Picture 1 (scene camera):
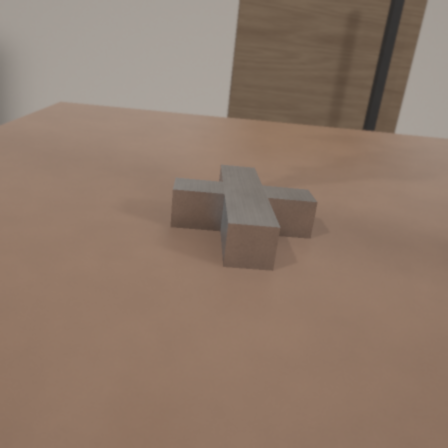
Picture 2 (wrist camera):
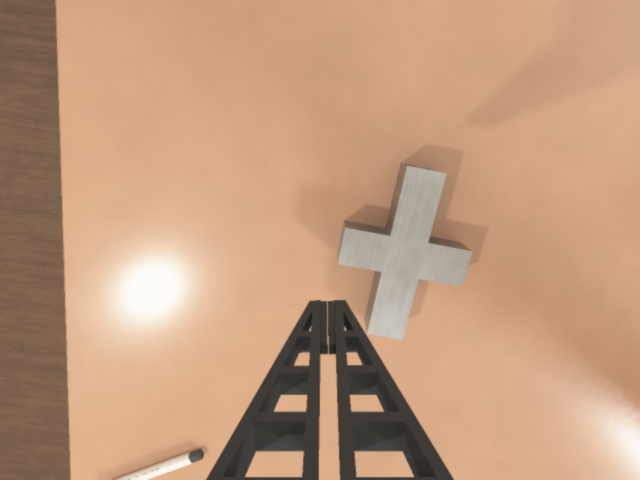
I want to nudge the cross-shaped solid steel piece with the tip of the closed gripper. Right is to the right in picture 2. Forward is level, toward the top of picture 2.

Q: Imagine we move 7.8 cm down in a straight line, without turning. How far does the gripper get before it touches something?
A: All the way
